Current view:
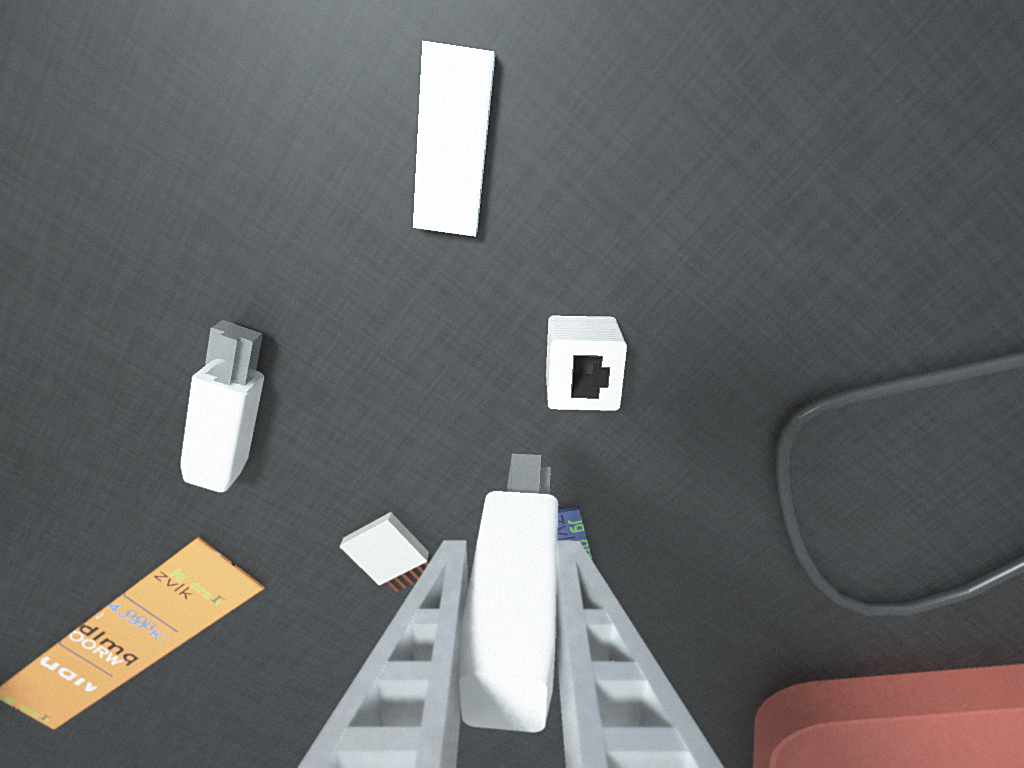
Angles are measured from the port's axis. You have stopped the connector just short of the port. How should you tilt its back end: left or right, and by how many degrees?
Right, 4°
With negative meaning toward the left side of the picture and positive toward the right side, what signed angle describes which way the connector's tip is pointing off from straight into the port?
+4°
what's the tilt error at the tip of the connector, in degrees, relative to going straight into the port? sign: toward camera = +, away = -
+3°
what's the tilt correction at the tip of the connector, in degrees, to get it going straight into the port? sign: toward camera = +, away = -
-3°
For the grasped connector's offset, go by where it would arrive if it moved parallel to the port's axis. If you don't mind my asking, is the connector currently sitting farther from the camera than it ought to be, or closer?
farther
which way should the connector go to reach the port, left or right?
right
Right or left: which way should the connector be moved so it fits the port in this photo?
right
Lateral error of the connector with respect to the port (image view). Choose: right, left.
Left
